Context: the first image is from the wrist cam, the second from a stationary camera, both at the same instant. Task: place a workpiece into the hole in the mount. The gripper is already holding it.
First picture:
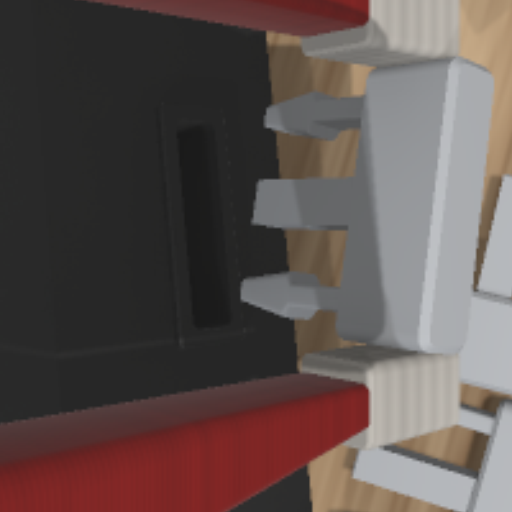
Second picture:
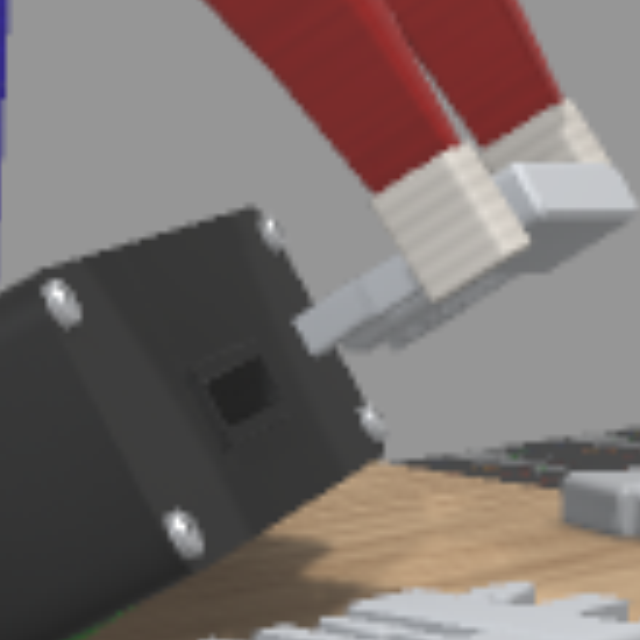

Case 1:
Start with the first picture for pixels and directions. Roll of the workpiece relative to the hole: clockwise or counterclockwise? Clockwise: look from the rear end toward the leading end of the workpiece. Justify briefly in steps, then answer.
Across its leading end, its midline runs from x=256, y=302 to x=282, y=110
Matched to the hole, that would run from x=269, y=301 to x=269, y=107
So it's rolled about 9° clockwise
So: clockwise
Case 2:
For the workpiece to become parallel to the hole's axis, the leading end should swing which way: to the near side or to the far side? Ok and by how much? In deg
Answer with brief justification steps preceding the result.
If it were straight, the workpiece would be seen about 41° from end-on
It's seen about 36° from end-on
Its rear end leans 41 - 36 = 5° to the near side, so its leading end points to the far side
So: near side, 5°
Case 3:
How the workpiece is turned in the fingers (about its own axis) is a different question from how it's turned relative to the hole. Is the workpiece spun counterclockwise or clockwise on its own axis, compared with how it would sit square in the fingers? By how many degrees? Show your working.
Across its leading end, its midline runs from x=256, y=302 to x=282, y=110
Square in the fingers, that would run from x=269, y=301 to x=269, y=107
So it's rolled about 9° clockwise
So: clockwise, 9°
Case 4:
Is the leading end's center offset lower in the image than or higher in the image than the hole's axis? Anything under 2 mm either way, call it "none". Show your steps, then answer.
Leading end at x=269, y=204, hole at x=204, y=223
Gap along the axis ≈ 17.6 mm
Pushed straight in, it lands at x=204, y=219
Its miss has a component of 3.5 px toward the top of the picture
Scale that way ≈ 5.72 px/mm
Offset = 3.5 / 5.72 = 0.6 mm
So: none
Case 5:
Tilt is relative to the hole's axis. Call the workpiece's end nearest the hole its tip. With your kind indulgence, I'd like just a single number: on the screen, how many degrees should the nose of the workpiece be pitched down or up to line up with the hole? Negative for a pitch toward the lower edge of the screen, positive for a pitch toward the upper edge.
-8°
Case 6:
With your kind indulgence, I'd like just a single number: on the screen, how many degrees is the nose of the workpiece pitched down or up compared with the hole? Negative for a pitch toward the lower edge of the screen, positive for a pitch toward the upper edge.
+8°
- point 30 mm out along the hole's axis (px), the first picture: x=321, y=196
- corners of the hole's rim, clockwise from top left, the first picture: x=175, y=118, x=213, y=122, x=232, y=326, x=194, y=331
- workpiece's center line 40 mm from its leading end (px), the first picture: x=449, y=204
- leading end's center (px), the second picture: x=347, y=335
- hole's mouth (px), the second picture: x=244, y=390
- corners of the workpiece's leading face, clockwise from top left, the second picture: x=292, y=319, x=381, y=314, x=400, y=350, x=312, y=357
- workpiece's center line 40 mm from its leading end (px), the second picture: x=568, y=195
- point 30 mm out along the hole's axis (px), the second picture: x=420, y=296
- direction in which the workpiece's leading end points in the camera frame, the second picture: [-0.75, 0.50, 0.42]
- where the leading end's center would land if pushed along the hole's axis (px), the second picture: x=245, y=389
